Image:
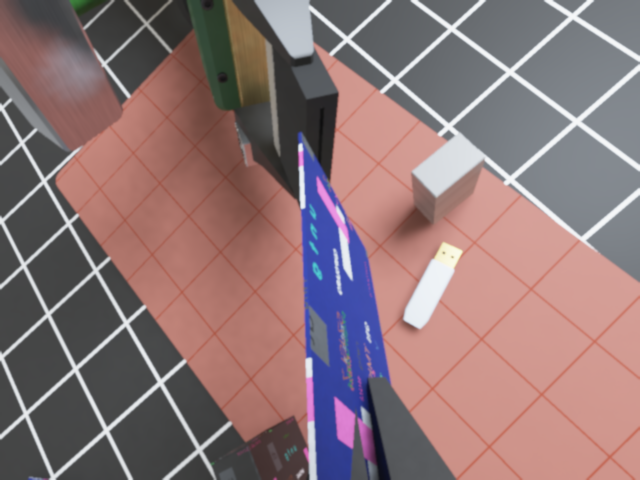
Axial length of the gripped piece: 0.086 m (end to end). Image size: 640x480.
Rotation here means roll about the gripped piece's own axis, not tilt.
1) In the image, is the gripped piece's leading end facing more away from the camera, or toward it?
Away
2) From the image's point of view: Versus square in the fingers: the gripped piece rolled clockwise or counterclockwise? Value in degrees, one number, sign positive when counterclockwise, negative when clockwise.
23.3
